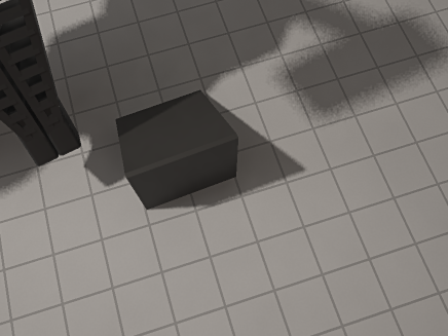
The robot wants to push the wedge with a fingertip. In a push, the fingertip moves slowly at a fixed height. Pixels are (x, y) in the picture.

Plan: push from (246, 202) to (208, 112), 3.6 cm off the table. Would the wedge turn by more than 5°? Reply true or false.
true
